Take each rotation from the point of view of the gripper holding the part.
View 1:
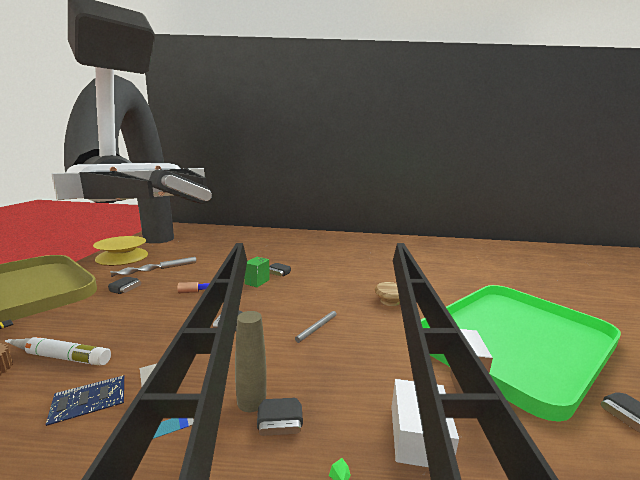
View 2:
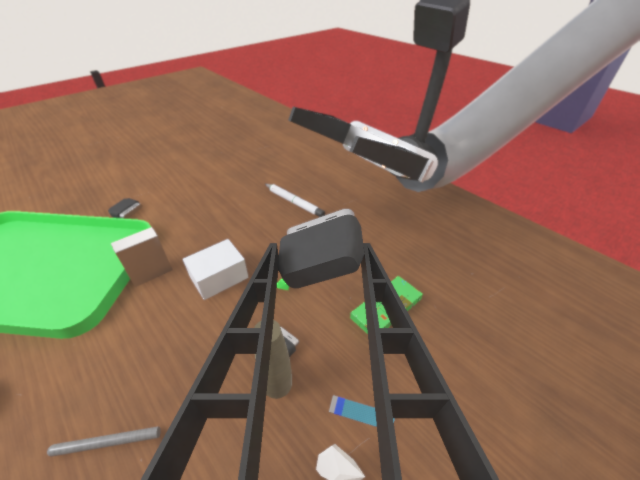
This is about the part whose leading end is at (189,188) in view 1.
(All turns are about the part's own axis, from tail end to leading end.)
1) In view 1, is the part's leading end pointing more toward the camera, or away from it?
toward

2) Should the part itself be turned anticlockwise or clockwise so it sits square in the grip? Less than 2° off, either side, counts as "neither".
clockwise

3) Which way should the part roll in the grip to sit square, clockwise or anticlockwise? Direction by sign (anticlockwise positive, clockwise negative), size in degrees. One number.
-25.5
